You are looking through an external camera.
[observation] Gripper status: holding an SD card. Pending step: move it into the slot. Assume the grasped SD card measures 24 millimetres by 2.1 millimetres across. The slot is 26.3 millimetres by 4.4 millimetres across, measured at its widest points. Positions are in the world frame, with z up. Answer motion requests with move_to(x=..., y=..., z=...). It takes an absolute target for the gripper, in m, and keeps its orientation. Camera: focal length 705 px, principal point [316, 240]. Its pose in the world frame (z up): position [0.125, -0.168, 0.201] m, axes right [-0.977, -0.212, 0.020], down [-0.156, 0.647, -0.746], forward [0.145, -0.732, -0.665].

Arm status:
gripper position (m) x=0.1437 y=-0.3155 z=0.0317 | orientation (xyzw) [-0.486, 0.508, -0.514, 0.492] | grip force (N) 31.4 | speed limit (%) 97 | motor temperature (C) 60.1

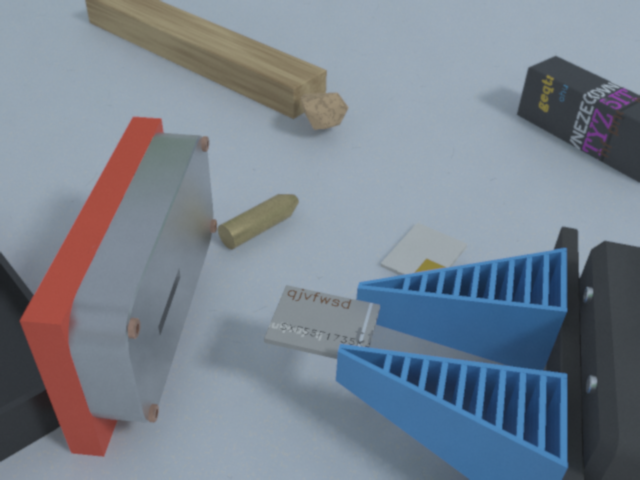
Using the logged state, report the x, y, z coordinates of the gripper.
x=0.1437 y=-0.3155 z=0.0317
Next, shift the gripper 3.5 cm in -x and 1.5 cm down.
move_to(x=0.1087, y=-0.3155, z=0.0167)
